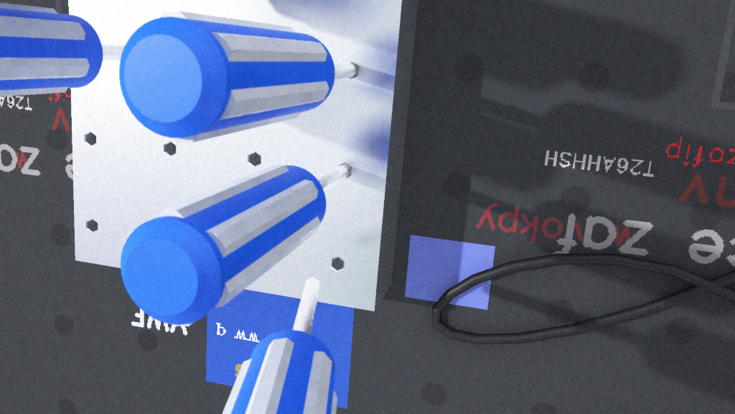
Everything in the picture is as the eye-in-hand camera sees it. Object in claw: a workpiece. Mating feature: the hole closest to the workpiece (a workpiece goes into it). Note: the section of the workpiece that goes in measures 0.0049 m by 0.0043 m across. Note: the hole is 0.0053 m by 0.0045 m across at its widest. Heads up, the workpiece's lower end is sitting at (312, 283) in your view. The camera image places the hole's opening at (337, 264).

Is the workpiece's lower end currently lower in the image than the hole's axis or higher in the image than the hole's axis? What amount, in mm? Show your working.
Tip at (312, 283), hole at (337, 264)
Gap along the axis ≈ 29.9 mm
Pushed straight in, it lands at (338, 257)
Its miss has a component of 6.5 px up in the image
Scale that way ≈ 2.59 px/mm
Offset = 6.5 / 2.59 = 2.5 mm
Final answer: Higher, 2.5 mm
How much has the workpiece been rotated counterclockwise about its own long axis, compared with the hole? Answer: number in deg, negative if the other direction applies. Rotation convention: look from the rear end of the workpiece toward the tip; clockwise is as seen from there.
5
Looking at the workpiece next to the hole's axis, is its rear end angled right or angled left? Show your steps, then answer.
Tip at (312, 283)
50 mm back along its center line: (296, 350)
If it were straight, that would be at (250, 347)
The difference has a component of 44.1 px right
At about 3.74 px/mm, that's 44.1 / 3.74 = 11.8 mm
Its rear end leans asin(11.8 / 50) = 14° that way, so its tip points left
Final answer: Right
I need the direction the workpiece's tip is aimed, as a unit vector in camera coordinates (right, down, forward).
[0.00, -0.22, 0.98]
